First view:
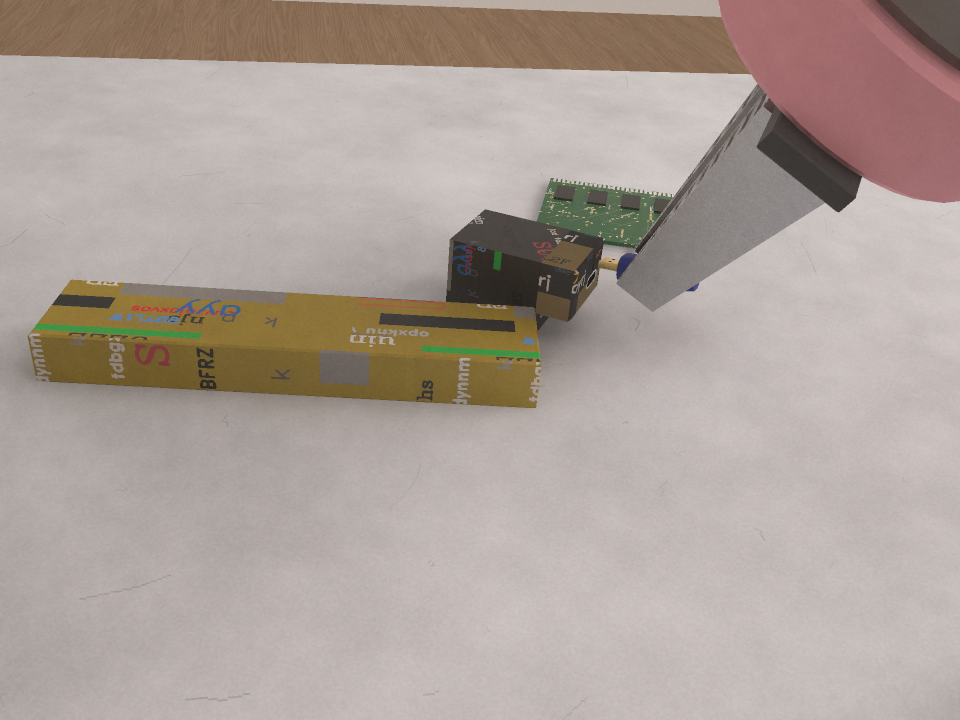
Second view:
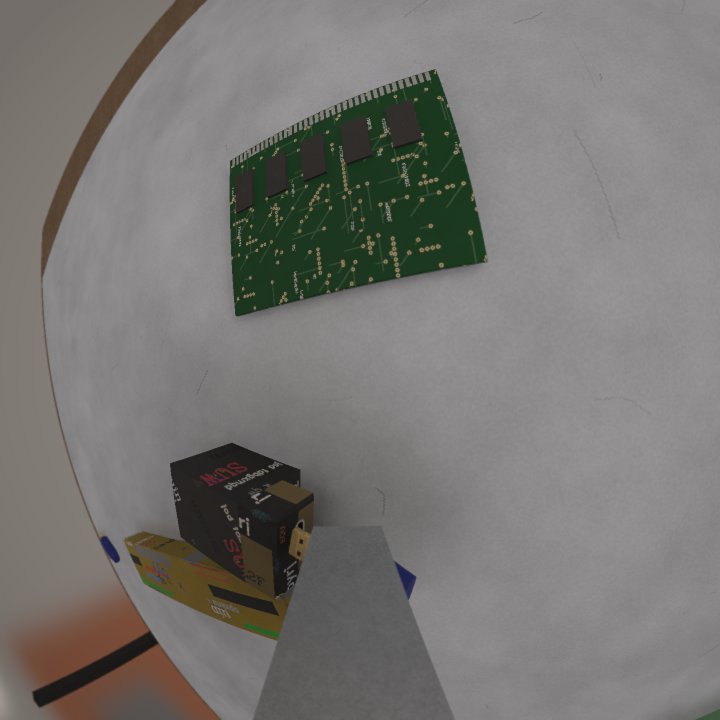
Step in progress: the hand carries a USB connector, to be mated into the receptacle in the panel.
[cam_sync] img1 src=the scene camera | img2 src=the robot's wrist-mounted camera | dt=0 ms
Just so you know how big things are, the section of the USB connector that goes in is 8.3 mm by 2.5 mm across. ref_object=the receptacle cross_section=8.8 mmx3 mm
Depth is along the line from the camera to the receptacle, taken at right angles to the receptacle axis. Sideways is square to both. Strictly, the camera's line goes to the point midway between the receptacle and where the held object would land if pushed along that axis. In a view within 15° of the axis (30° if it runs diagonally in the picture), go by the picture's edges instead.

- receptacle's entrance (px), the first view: (591, 278)
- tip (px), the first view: (601, 262)
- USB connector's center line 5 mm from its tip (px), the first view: (616, 265)
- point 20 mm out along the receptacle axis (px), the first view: (651, 294)
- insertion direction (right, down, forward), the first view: [-0.91, -0.27, 0.30]
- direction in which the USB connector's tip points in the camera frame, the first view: [-0.91, -0.22, 0.36]
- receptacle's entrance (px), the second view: (299, 535)
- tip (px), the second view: (292, 540)
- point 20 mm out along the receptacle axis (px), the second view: (367, 563)
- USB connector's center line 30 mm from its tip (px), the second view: (402, 593)
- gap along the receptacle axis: 1.8 mm
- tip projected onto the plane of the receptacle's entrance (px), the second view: (287, 537)
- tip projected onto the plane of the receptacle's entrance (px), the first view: (595, 261)
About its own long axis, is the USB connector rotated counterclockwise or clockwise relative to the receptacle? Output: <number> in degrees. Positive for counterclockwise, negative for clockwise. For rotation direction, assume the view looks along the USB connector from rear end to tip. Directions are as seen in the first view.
-12
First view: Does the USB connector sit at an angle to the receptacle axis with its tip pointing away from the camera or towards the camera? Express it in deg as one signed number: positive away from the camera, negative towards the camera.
3
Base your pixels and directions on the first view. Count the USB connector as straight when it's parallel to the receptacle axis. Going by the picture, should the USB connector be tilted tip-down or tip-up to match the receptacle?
tip-up
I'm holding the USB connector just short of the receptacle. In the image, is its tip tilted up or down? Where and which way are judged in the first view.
Down
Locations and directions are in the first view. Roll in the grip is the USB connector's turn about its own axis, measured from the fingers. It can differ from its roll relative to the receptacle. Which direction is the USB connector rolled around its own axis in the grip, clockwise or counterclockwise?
clockwise
